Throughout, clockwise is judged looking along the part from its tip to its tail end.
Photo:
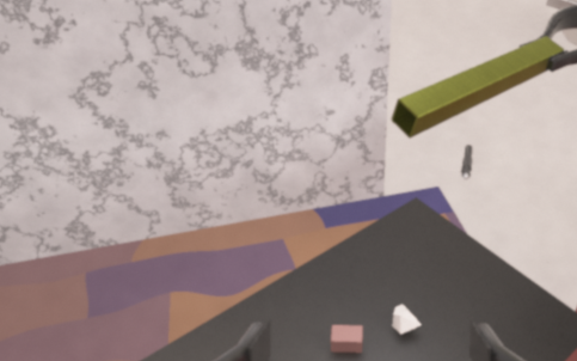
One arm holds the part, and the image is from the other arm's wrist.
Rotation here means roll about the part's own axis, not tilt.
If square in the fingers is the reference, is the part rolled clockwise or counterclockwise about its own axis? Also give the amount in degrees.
15° clockwise

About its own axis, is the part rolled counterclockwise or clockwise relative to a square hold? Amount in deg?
15° clockwise
